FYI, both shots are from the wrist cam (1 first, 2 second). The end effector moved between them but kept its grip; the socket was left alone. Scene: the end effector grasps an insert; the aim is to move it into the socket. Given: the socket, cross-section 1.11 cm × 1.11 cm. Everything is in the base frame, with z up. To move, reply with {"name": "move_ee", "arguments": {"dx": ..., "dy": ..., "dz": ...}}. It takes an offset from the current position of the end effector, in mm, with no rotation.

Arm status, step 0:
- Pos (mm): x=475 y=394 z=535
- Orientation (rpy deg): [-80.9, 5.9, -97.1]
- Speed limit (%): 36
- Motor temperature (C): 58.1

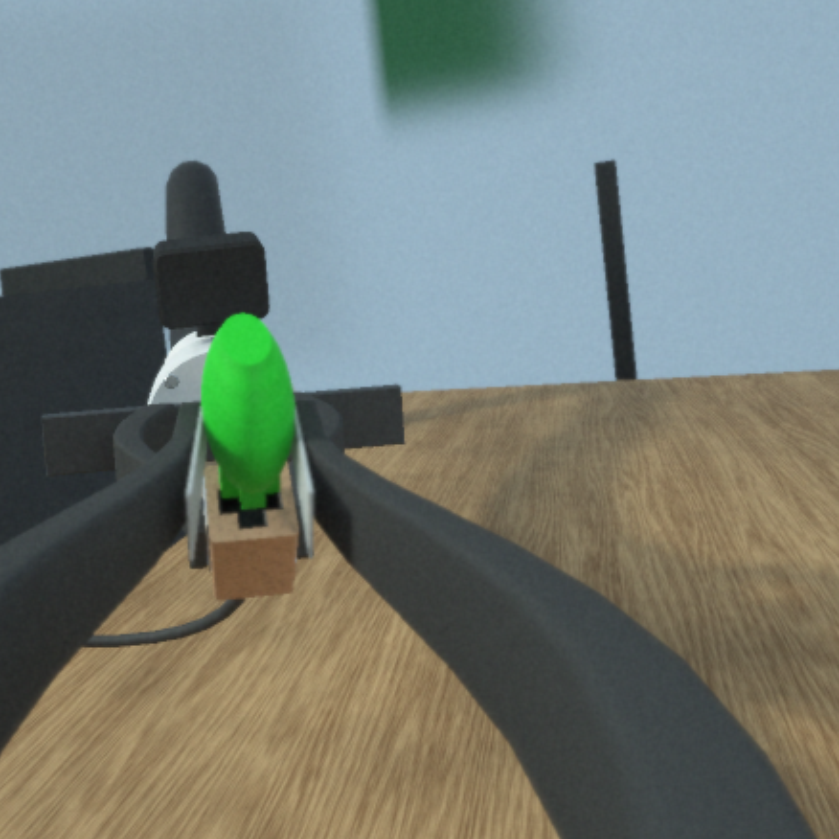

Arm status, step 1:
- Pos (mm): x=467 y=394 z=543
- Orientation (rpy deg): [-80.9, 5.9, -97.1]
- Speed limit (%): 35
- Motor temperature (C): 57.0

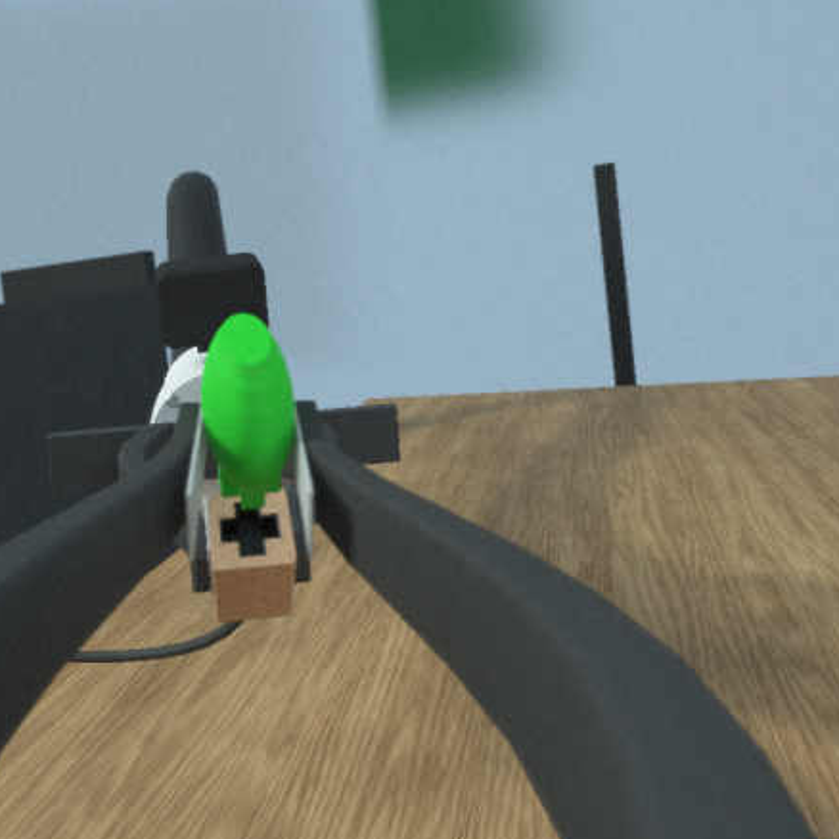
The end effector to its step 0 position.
{"name": "move_ee", "arguments": {"dx": 8, "dy": 0, "dz": -8}}
